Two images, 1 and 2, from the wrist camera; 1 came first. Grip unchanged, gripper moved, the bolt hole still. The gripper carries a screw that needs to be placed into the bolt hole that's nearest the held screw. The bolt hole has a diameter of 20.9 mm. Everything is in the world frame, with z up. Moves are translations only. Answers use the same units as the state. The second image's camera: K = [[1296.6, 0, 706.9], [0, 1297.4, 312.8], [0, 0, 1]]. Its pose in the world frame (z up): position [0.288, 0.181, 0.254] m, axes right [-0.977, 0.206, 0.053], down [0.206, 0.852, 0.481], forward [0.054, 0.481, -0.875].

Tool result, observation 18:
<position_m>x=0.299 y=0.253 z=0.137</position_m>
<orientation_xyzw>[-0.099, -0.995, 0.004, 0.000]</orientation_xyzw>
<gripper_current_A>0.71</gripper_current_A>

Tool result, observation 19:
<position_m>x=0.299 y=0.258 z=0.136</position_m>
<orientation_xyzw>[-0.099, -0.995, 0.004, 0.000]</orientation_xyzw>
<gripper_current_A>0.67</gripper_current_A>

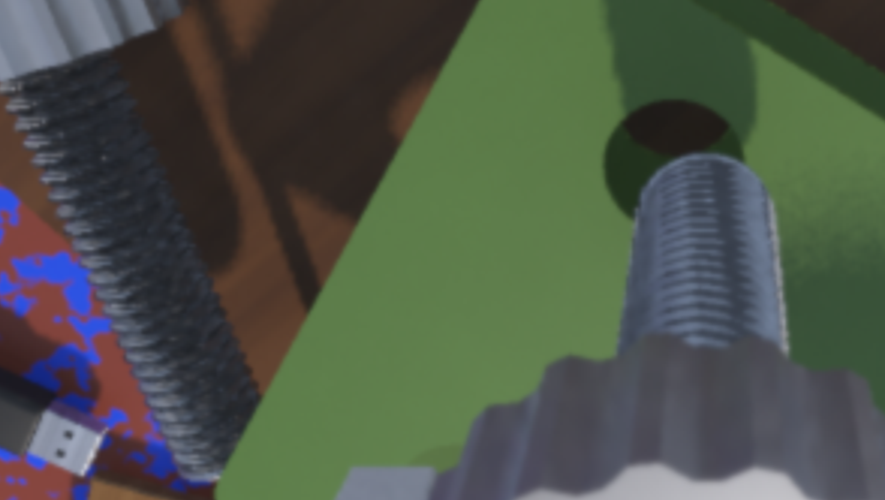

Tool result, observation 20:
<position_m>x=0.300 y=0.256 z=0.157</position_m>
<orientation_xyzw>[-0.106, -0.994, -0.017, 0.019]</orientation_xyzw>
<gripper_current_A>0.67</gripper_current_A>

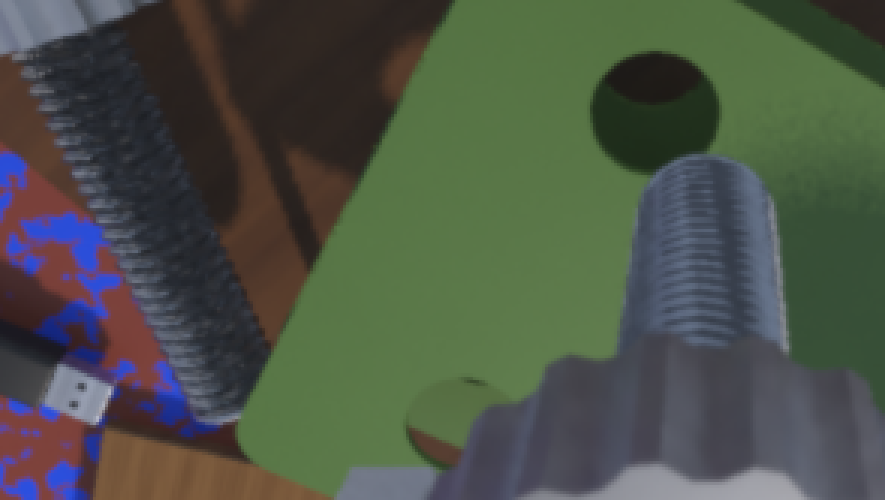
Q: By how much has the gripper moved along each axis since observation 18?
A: x=0.001 y=0.003 z=0.020
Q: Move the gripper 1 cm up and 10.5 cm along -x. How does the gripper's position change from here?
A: x=-0.105 y=0.000 z=0.010
